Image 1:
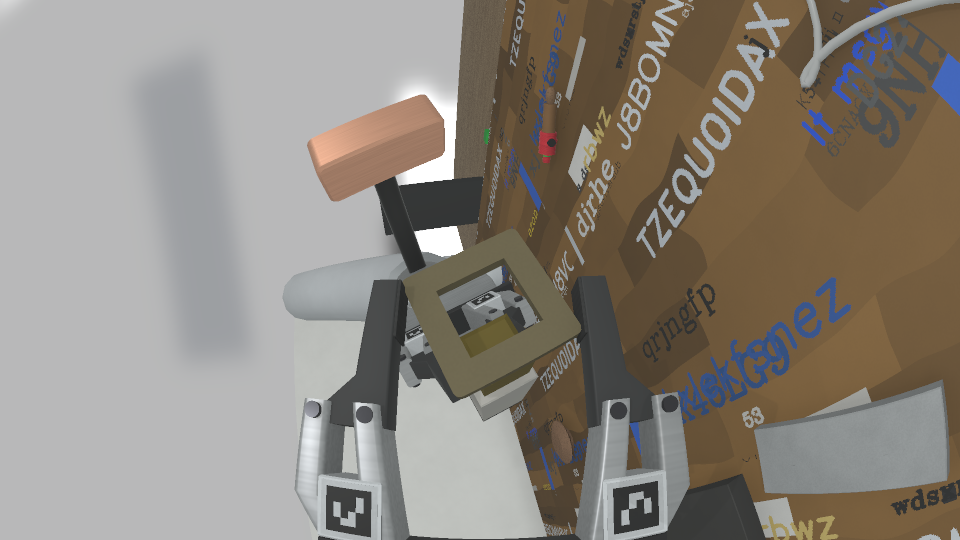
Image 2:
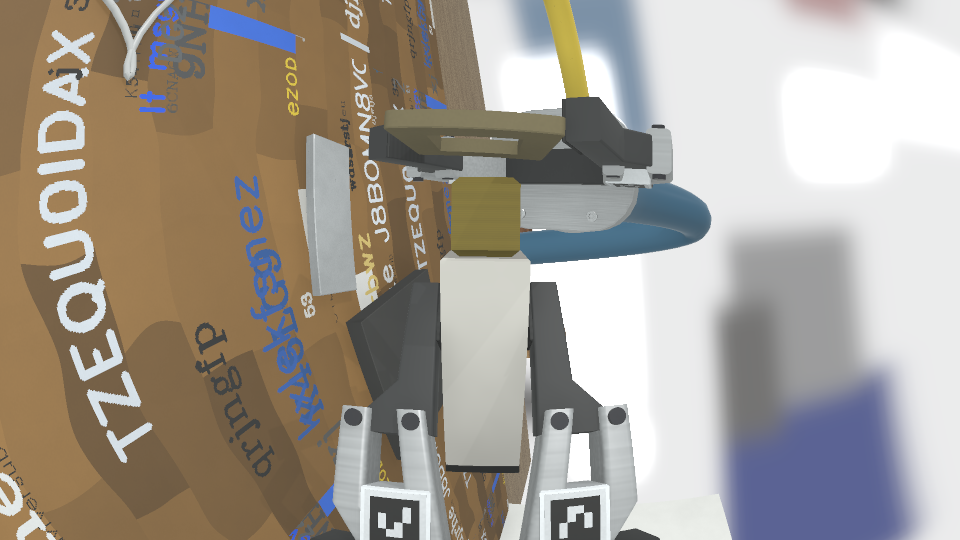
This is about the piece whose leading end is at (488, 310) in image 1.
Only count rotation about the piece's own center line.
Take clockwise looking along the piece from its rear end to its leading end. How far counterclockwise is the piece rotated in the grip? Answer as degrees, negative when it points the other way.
27.1
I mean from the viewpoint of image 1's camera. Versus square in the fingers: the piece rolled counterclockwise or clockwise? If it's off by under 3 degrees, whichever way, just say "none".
Counterclockwise
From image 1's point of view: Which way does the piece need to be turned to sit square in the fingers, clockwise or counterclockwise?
Clockwise
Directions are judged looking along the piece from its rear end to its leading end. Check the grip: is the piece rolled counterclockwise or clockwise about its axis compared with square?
Counterclockwise
